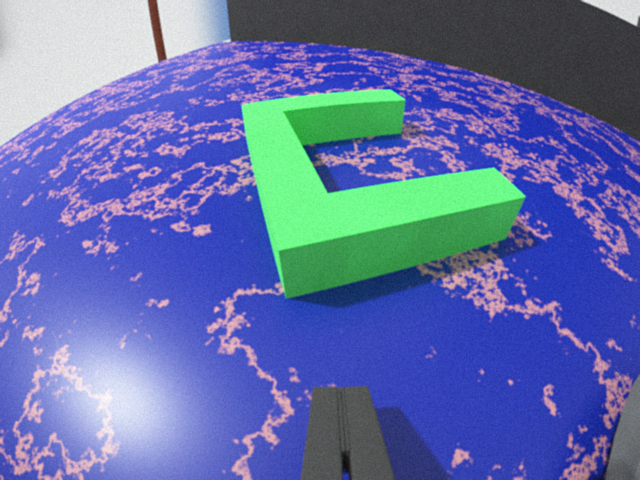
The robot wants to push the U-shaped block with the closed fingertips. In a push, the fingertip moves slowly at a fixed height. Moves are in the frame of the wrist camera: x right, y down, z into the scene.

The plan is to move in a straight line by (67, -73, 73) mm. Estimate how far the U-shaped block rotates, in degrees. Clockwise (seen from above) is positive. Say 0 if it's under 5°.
-17
